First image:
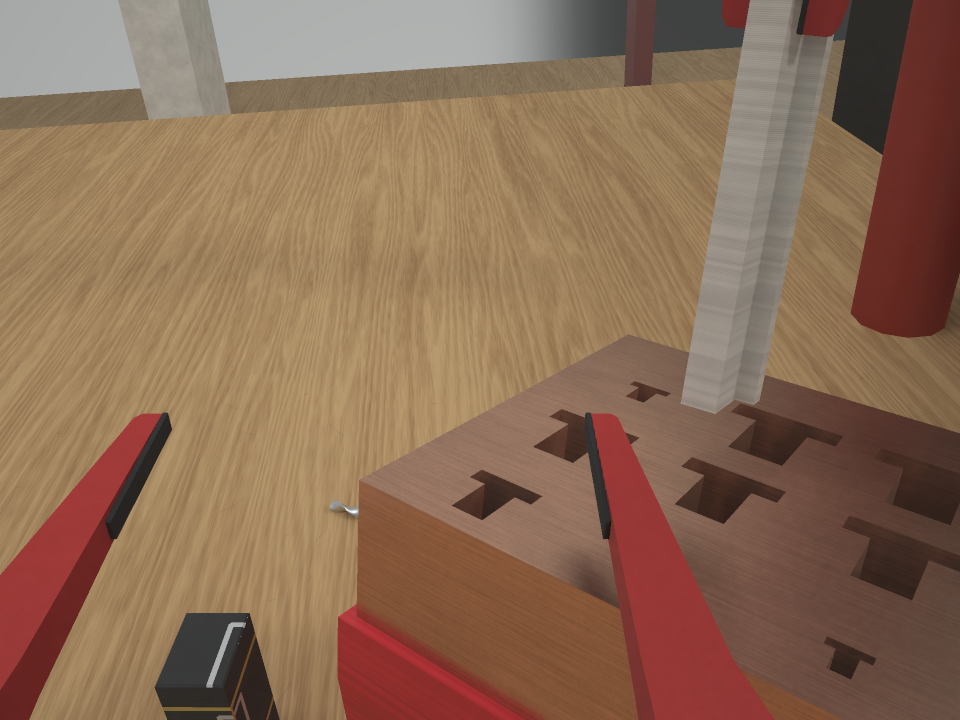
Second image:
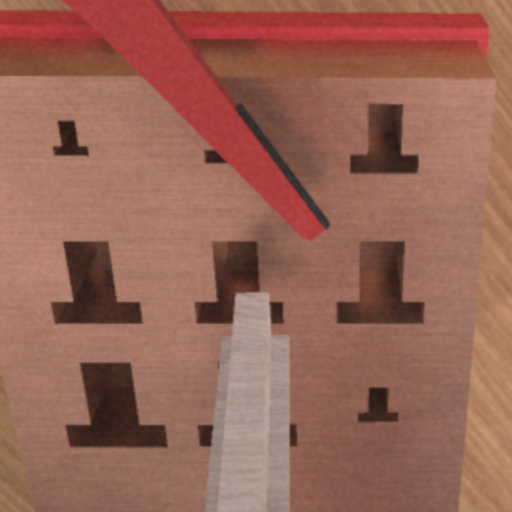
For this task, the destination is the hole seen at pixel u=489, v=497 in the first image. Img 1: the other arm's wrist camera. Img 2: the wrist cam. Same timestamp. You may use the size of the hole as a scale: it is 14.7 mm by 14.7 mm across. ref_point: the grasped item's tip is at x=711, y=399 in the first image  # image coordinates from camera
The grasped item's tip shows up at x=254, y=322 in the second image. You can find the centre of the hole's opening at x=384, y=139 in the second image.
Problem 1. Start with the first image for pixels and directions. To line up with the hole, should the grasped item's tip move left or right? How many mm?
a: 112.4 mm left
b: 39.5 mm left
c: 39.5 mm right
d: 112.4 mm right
b
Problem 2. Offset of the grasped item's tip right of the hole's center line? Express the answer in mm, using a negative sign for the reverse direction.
39.5
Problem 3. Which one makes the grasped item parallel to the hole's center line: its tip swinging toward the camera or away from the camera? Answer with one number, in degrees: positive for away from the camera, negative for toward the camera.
4
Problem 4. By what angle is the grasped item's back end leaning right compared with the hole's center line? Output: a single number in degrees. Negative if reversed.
0
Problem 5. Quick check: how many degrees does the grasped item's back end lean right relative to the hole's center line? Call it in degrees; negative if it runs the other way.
0
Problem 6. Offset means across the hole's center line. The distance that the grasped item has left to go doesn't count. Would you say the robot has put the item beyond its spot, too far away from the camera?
Yes
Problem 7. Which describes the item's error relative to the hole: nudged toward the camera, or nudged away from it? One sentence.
It's nudged away from the camera.
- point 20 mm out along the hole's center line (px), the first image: x=497, y=403
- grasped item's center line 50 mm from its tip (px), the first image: x=759, y=137
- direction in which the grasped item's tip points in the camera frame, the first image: [-0.08, 0.95, 0.31]
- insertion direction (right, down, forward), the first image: [-0.07, 0.92, 0.38]
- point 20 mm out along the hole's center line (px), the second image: x=389, y=171
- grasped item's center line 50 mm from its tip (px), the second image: x=246, y=471
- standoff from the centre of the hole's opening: 19.3 mm
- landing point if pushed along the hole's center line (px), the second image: x=259, y=283
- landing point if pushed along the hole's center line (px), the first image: x=695, y=483
